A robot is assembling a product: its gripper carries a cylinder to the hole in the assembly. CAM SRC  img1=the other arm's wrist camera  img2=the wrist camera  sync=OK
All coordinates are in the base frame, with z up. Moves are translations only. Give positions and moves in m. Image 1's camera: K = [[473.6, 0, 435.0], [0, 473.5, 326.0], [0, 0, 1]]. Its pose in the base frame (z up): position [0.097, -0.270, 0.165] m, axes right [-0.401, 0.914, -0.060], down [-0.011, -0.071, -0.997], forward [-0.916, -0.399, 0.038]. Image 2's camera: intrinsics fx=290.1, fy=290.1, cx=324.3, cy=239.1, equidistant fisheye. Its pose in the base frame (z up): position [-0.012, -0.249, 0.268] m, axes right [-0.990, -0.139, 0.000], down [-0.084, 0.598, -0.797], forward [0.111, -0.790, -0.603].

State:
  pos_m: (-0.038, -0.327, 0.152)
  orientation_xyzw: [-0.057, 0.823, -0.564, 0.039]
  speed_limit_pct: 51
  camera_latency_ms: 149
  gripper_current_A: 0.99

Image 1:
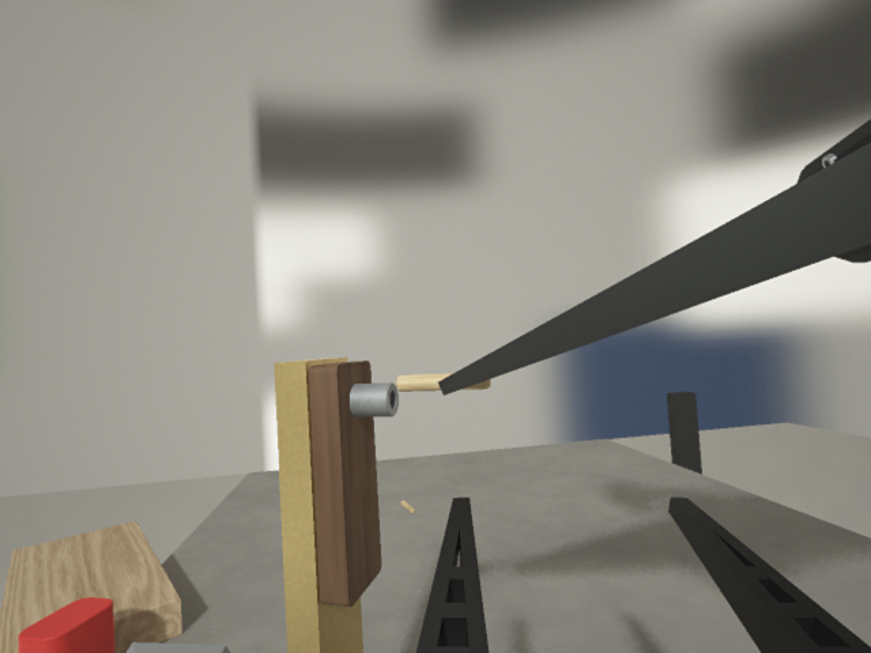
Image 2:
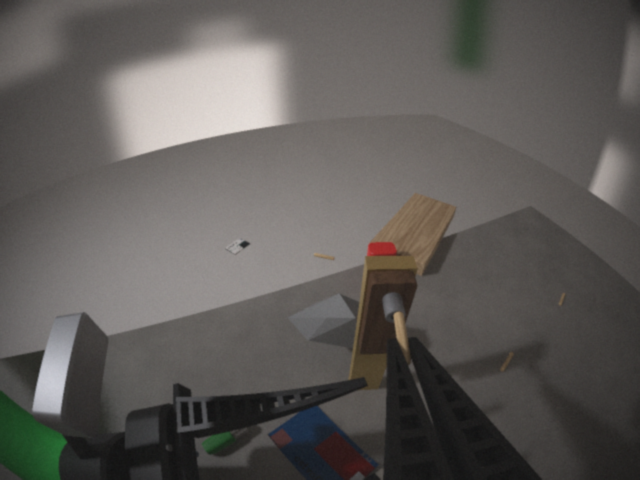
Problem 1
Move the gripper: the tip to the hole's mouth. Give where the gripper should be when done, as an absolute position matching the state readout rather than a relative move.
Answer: (-0.037, -0.329, 0.147)
